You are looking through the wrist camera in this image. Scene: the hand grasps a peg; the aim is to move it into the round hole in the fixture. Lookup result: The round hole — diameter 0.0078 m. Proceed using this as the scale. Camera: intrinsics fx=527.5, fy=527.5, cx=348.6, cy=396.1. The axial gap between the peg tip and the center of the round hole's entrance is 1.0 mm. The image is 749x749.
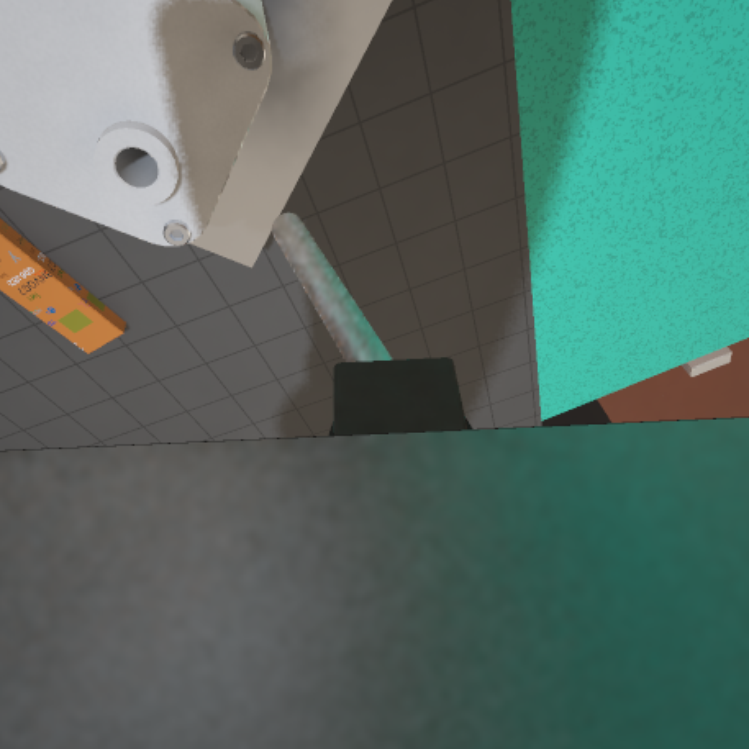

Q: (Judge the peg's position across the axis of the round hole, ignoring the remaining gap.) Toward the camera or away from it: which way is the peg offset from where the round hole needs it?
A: Away

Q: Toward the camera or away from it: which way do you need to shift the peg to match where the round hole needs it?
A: Toward

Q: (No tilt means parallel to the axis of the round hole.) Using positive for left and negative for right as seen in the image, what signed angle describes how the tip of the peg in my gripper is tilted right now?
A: 14°

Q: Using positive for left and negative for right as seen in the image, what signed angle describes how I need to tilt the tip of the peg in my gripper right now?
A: -14°
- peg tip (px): (286, 227)
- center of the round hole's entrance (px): (136, 169)
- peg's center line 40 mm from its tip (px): (359, 345)
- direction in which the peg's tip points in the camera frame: [-0.39, -0.70, 0.60]
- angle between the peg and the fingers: 21 degrees
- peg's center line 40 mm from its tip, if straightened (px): (305, 351)
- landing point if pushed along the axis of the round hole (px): (286, 225)
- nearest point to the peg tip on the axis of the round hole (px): (136, 171)
